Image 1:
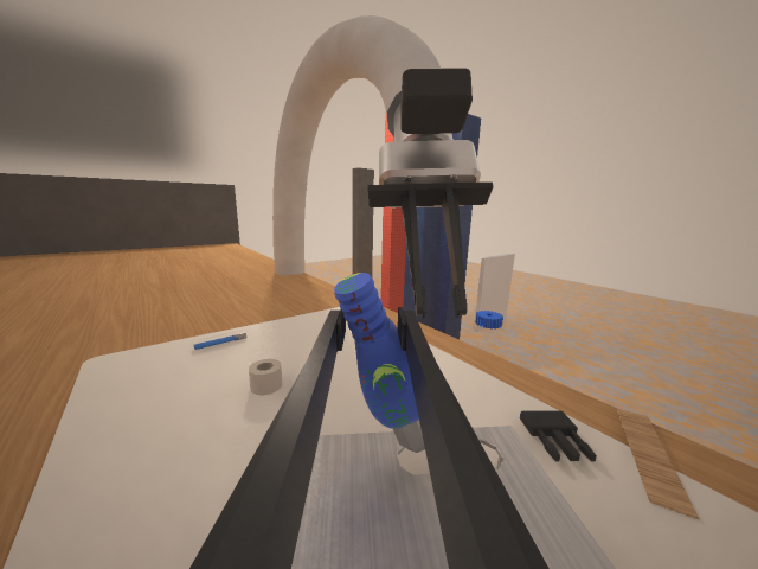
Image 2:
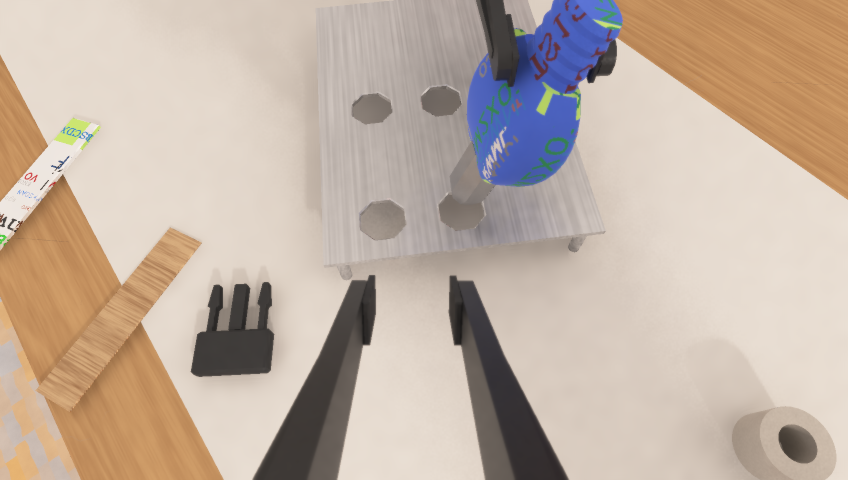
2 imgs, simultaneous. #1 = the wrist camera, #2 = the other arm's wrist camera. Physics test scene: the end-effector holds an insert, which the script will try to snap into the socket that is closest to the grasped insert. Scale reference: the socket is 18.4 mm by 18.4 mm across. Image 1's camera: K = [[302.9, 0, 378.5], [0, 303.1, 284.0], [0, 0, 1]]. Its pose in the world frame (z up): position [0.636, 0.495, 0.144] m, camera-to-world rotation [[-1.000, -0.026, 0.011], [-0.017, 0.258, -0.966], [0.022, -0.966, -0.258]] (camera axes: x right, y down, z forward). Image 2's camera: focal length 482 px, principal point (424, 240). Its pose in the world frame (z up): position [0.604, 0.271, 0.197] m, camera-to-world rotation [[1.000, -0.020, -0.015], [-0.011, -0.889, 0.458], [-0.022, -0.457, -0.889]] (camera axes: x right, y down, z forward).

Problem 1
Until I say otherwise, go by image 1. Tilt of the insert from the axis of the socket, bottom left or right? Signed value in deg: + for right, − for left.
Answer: 20
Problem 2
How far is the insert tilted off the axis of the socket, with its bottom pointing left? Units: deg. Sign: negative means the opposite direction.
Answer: -20
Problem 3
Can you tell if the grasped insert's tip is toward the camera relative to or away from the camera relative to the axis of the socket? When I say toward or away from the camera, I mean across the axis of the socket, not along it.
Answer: toward
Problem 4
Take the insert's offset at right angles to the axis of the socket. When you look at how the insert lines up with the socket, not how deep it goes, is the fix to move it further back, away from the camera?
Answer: Yes
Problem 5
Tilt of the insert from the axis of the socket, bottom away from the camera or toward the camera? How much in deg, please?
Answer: away, 8°
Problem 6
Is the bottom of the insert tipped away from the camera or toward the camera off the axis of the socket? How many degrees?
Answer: away, 8°
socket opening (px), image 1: (417, 457)
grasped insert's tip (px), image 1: (418, 443)
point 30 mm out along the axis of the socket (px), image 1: (420, 404)
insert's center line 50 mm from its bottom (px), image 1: (383, 358)
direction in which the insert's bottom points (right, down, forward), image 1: [0.34, 0.89, 0.32]
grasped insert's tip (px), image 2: (462, 194)
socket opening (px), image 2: (461, 209)
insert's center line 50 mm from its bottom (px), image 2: (525, 103)
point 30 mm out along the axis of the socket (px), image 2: (465, 166)
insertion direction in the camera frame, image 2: [0.02, 0.46, 0.89]
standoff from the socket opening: 9 mm
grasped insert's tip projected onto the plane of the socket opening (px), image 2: (461, 206)
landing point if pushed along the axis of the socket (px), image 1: (417, 459)
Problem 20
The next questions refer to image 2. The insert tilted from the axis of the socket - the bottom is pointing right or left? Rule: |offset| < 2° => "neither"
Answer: left
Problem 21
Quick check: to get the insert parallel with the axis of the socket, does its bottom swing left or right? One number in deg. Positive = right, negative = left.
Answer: 20
